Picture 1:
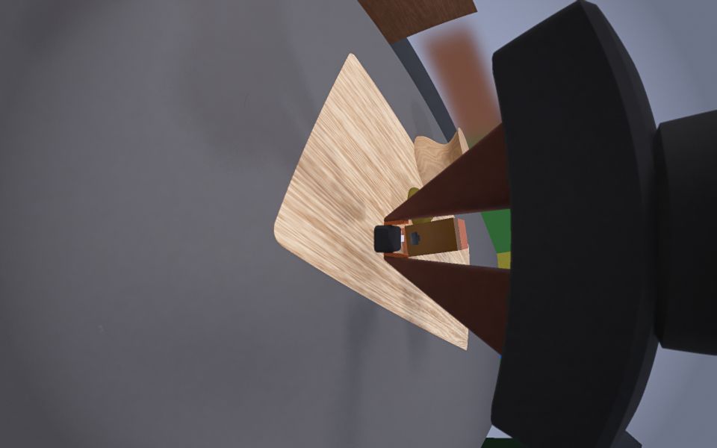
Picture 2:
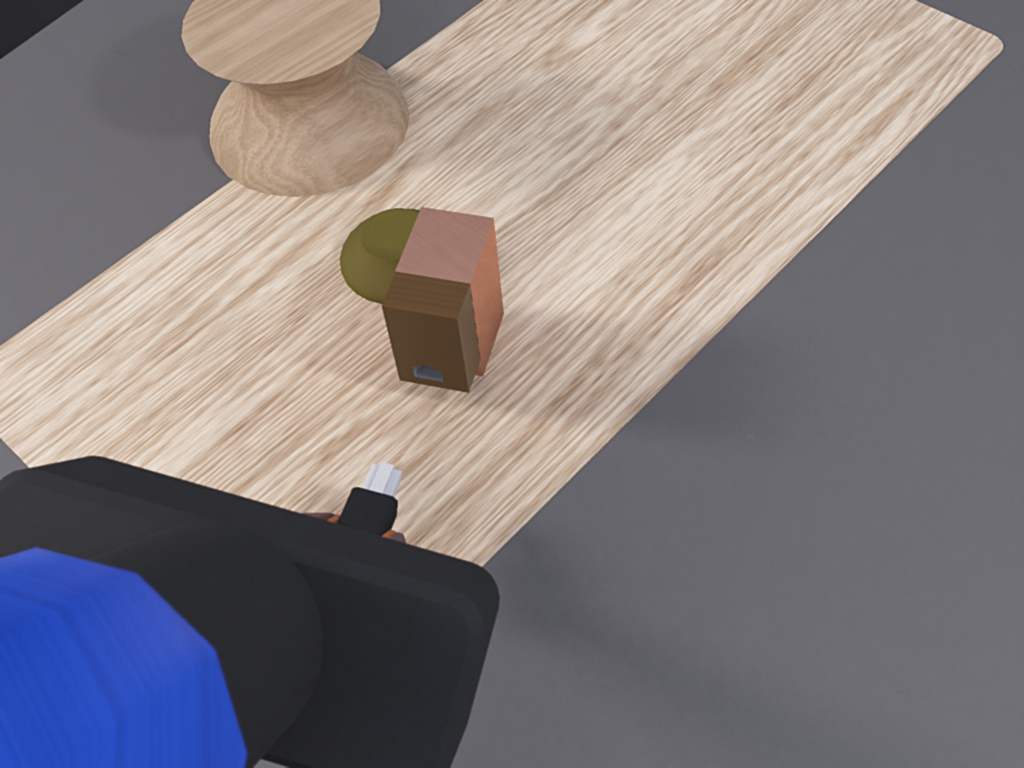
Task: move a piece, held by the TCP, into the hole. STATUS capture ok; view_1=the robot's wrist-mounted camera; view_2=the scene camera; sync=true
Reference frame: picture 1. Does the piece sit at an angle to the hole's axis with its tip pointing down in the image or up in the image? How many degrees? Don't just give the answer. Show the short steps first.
Tip at (397, 238)
30 mm back along its center line: (386, 238)
If it were straight, that would be at (378, 238)
The difference has a component of 0.5 px down in the image
At about 1.48 px/mm, that's 0.5 / 1.48 = 0.3 mm
Its rear end leans asin(0.3 / 30) = 1° that way, so its tip points up in the image
Final answer: Up, 1°
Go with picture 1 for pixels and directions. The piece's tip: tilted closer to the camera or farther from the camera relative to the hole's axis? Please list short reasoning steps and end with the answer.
If it were straight, the piece would be seen about 26° from end-on
It's seen about 14° from end-on
Its rear end leans 26 - 14 = 12° closer to the camera, so its tip points farther from the camera
Final answer: Farther
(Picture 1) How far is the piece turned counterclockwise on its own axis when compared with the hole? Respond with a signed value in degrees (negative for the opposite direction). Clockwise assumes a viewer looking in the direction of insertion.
-8
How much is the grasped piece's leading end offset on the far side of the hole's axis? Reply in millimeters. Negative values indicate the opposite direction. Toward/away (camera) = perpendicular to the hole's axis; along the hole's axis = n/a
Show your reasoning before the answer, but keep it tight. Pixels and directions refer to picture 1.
Picture 1: tip at (397, 238), hole at (414, 238)
Picture 2: tip at (386, 472), hole at (427, 373)
Let g be the gap along the axis, d the offset away from picture 1's camera, and s the offset downward in picture 1
s ≈ -0.6 mm
In picture 1 it looks 13.3 mm out along the axis: 0.37 g + 0.93 d = 13.3
In picture 2 it looks 40.6 mm out along the axis: 0.85 g + 0.52 d - 0.1 s = 40.6
Solving: g = 51.5 mm, d = -6.2 mm
Final answer: -6.2
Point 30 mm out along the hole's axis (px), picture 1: (401, 238)
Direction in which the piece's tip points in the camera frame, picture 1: [0.38, 0.04, 0.93]
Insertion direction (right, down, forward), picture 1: [0.56, 0.04, 0.83]
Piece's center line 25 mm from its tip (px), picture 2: (366, 522)
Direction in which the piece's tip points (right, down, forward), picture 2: [0.22, -0.68, 0.70]
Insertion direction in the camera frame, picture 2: [0.25, -0.80, 0.54]
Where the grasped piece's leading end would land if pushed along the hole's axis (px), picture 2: (426, 364)
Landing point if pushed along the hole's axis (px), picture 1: (420, 237)
